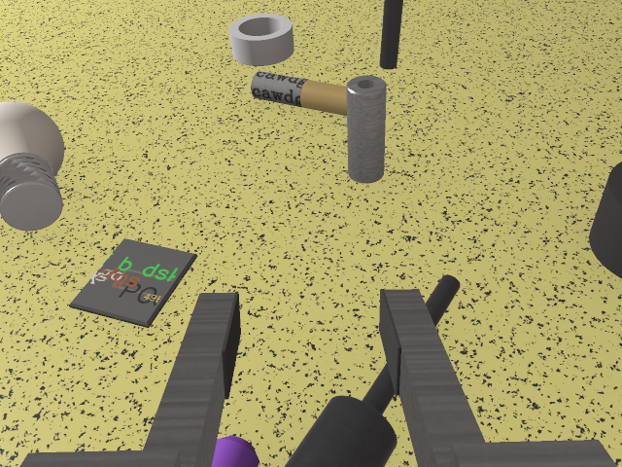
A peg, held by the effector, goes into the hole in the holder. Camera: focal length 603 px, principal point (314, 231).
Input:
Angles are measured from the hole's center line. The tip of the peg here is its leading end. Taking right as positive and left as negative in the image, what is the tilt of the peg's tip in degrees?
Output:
-3°
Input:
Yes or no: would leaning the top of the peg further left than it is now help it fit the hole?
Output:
yes
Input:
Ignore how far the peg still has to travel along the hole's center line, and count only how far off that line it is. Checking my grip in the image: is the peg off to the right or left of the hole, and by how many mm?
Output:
Right, 6.2 mm
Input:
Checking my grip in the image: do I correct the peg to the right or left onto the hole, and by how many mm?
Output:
Left, 6.2 mm
